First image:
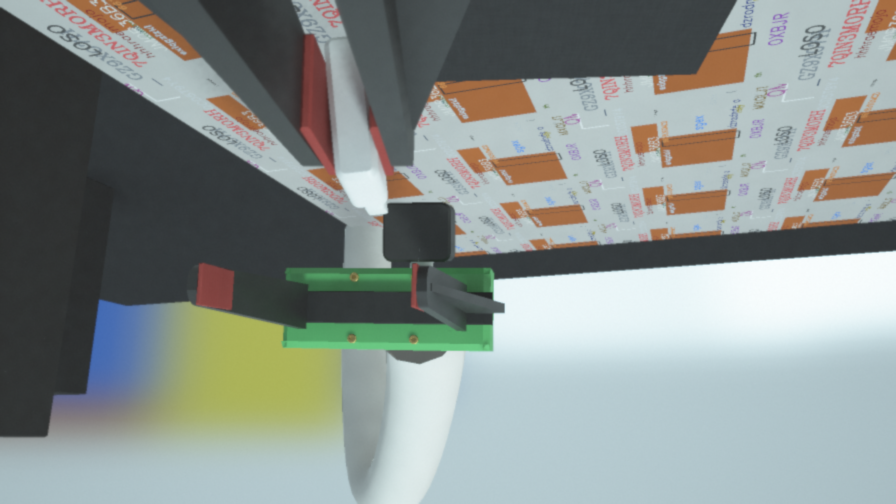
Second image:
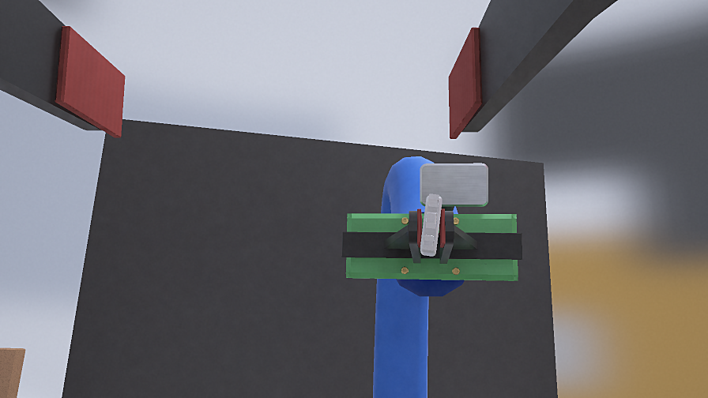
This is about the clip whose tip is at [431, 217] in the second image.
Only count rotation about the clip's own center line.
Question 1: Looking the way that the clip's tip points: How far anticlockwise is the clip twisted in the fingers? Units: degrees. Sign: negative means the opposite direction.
7
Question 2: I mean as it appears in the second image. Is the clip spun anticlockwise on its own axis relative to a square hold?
no
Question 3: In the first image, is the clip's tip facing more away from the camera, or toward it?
away
